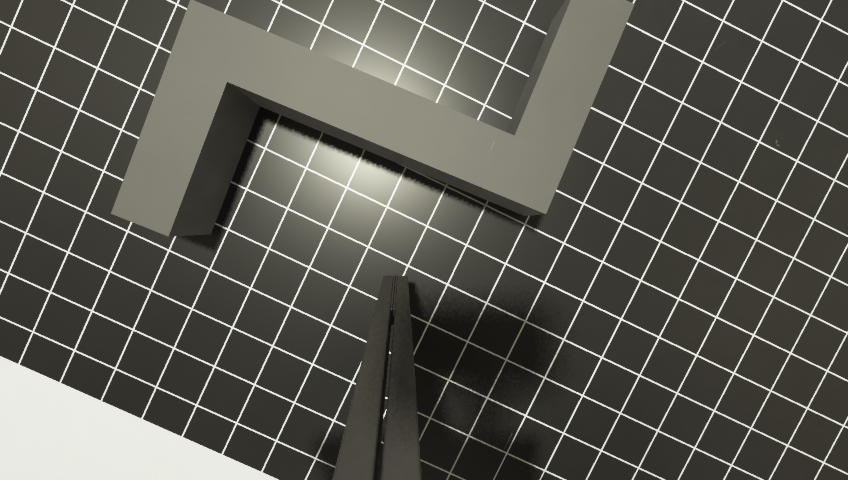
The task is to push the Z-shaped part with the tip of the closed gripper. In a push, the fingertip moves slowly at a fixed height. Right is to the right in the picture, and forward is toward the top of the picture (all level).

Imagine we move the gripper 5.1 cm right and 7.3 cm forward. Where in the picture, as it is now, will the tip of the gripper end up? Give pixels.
[509, 122]

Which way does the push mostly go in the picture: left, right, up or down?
up

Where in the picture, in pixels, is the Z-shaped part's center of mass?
[376, 119]

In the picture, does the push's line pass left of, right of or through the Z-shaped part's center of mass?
Right of it

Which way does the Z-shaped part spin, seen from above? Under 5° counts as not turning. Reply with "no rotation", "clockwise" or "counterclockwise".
counterclockwise

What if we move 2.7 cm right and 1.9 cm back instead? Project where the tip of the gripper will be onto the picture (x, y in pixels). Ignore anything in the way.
[453, 323]
